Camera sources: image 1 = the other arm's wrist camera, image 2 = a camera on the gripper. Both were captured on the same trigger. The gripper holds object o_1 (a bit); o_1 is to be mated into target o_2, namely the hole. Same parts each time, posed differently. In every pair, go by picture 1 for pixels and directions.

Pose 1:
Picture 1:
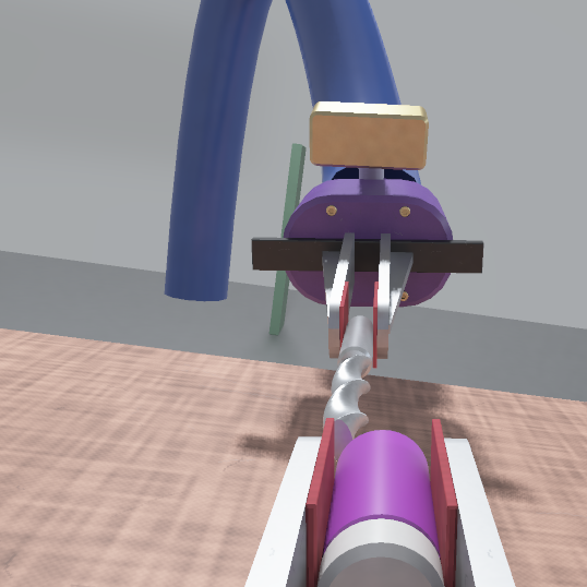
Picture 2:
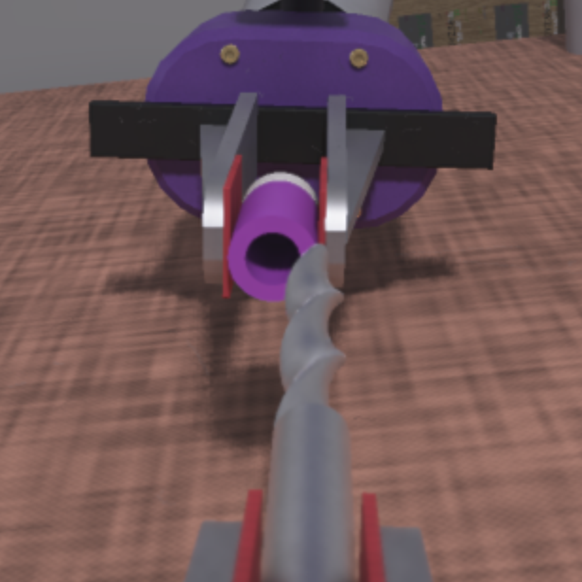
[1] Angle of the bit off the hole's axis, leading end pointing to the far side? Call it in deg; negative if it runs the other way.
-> -2.8
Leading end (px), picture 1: (342,443)

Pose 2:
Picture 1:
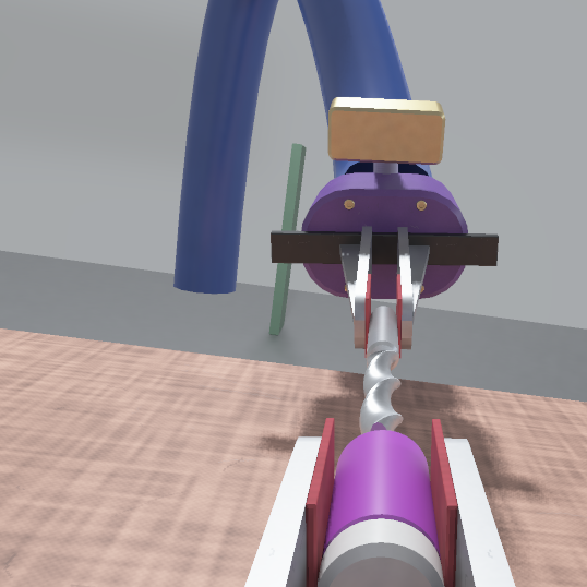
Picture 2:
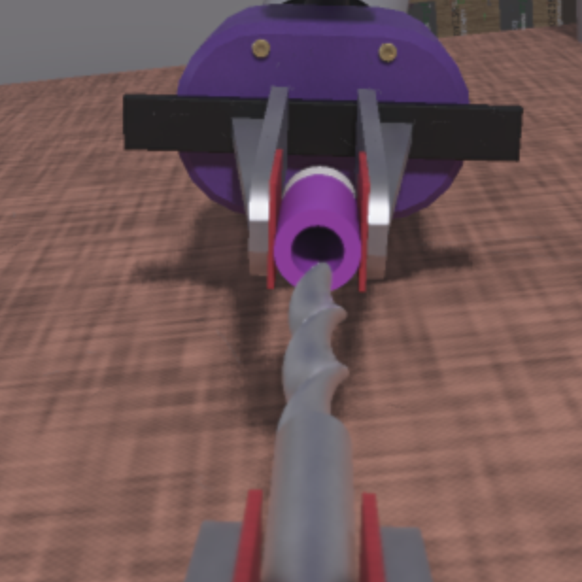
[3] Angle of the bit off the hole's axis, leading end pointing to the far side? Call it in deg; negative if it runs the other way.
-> 0.0
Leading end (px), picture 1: (380,444)

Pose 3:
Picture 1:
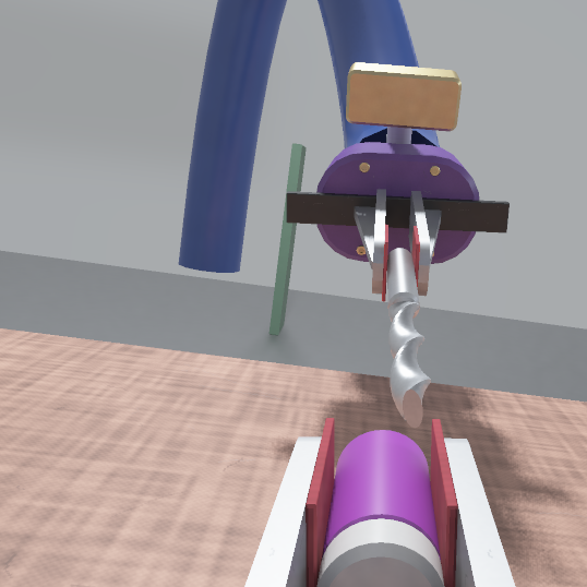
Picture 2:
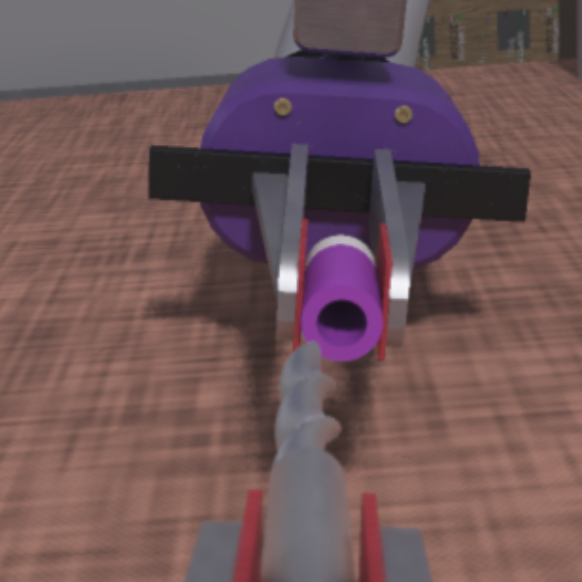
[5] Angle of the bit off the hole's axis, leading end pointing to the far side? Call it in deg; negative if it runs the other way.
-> 8.8
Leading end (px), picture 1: (412,408)

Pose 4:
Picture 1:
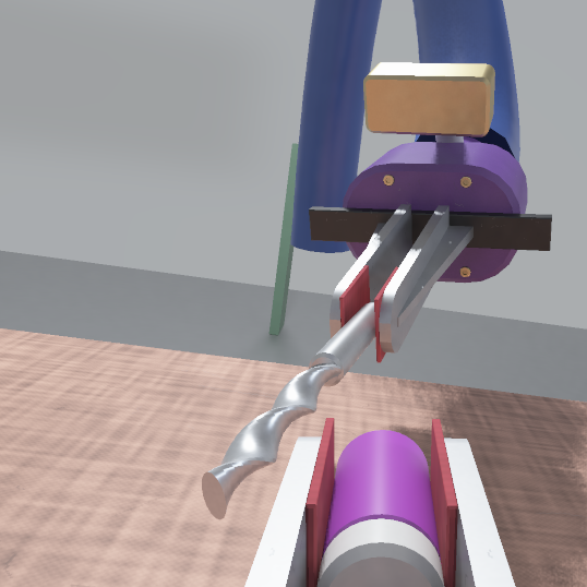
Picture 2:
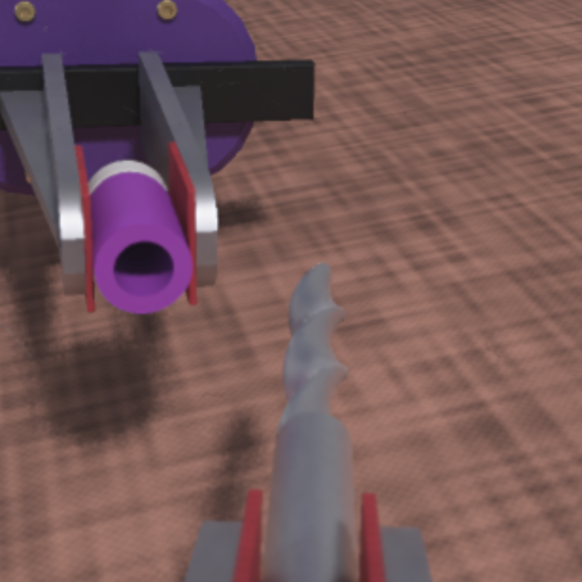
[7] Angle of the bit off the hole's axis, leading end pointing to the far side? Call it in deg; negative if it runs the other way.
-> 8.1
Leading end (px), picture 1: (213,496)
